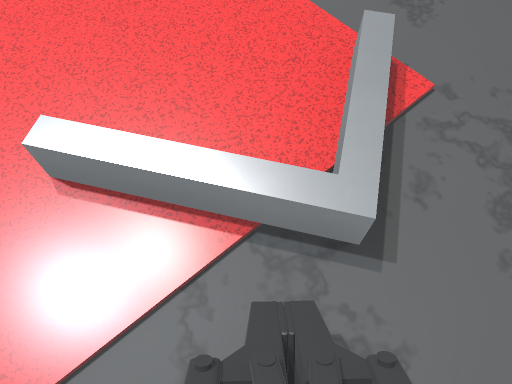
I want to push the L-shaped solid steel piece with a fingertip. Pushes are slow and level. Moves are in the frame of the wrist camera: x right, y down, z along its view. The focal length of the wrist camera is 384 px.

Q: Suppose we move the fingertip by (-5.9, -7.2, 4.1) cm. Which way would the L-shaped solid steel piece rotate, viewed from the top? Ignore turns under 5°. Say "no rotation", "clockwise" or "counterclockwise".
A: clockwise

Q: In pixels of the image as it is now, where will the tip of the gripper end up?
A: (143, 134)

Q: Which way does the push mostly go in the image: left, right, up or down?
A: up

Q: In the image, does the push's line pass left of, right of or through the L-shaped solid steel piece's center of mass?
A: Left of it
